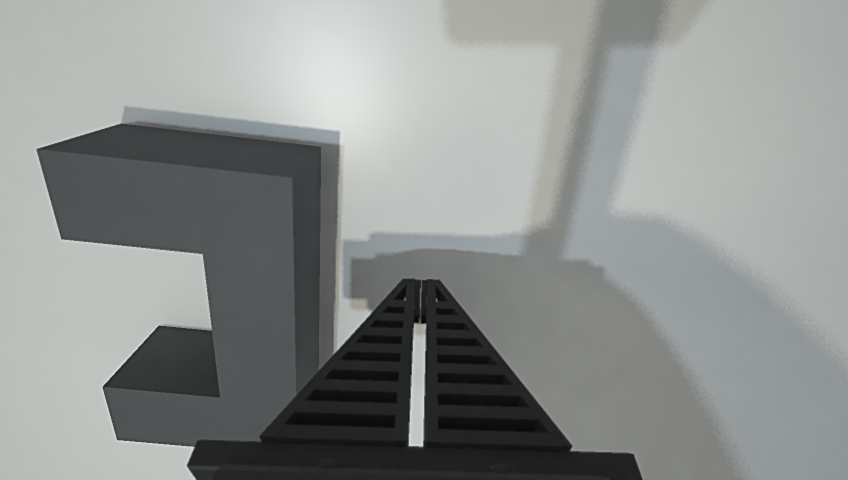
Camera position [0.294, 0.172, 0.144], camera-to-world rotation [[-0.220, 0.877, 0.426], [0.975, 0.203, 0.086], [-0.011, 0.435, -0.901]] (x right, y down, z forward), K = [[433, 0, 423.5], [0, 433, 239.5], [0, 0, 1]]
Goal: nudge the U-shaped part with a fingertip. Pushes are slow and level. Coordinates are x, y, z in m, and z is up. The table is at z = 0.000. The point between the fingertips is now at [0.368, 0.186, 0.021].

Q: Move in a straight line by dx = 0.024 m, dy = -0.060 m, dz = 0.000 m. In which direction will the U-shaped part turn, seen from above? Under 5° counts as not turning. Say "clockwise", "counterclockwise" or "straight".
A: straight
